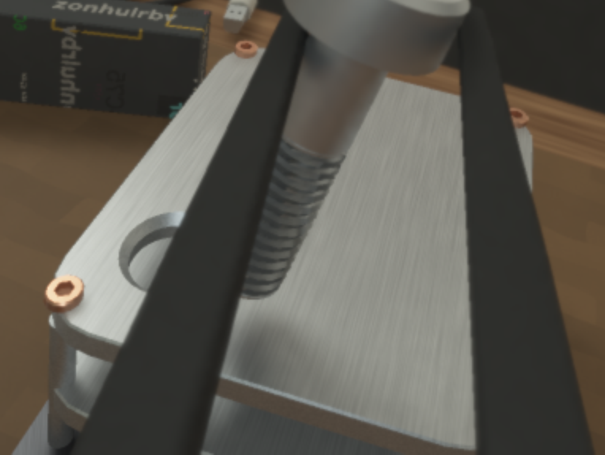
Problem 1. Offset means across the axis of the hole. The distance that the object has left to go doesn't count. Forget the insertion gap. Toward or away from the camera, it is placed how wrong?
Too much toward the camera

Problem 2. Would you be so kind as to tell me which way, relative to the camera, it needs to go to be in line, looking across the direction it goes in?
Away from the camera

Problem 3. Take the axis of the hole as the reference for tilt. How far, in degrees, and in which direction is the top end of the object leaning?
16.6° to the right

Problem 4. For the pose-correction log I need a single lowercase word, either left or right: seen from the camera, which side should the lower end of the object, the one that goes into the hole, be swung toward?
right

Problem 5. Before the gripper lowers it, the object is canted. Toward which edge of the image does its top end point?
Right

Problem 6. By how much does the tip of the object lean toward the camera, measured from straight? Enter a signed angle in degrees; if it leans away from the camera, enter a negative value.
4.2°

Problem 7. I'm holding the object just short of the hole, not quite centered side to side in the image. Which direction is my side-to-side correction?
Leftward.
